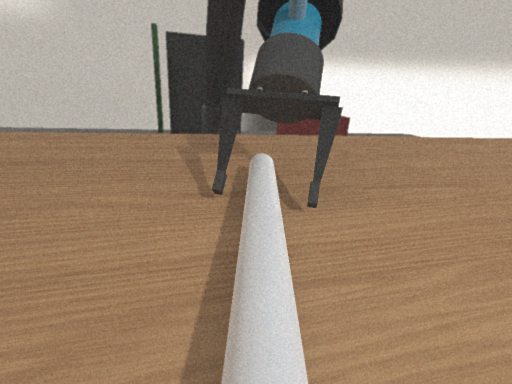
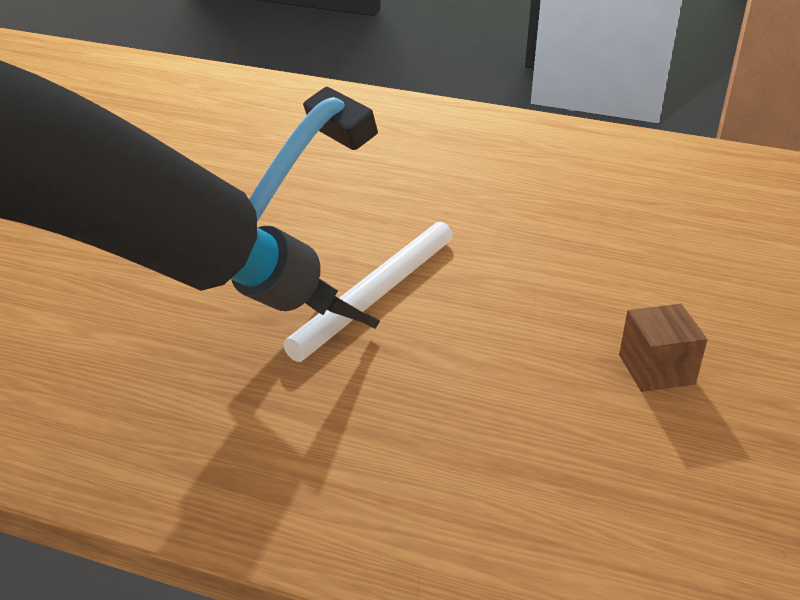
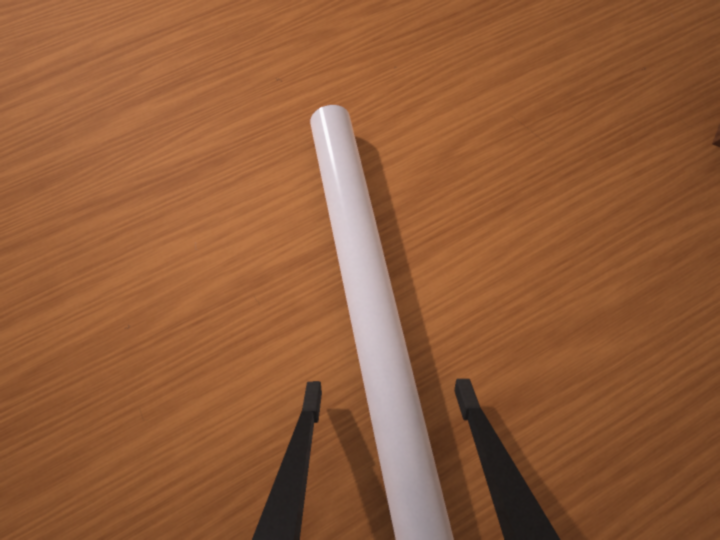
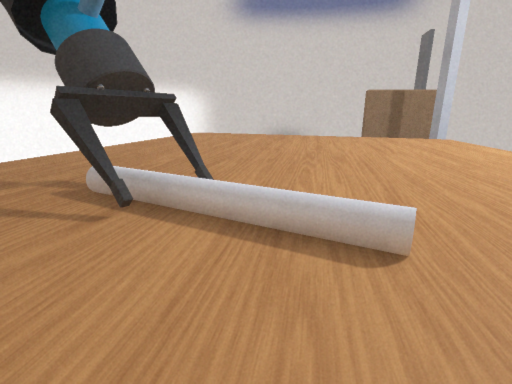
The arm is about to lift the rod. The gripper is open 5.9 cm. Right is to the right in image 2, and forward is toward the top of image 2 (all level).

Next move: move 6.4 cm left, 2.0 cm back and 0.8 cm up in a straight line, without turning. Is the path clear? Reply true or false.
false
